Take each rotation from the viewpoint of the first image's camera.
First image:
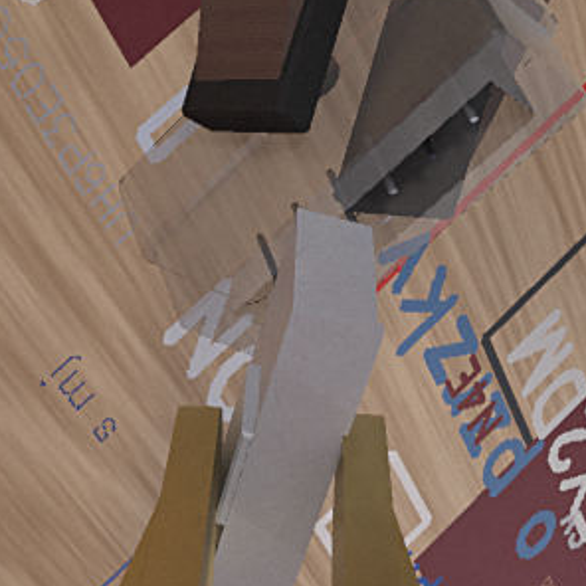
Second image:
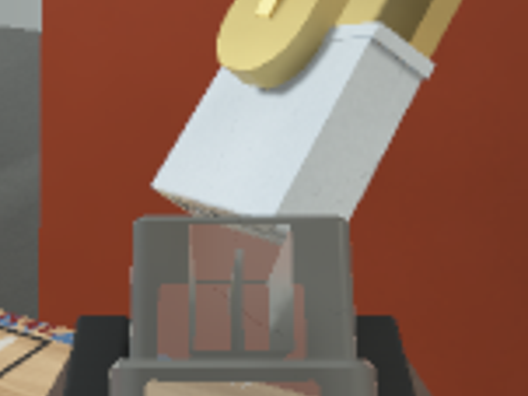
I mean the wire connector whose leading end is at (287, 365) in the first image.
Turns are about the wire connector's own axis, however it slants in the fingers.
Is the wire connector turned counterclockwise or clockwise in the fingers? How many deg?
Clockwise, 13 degrees
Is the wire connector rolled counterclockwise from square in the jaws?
No
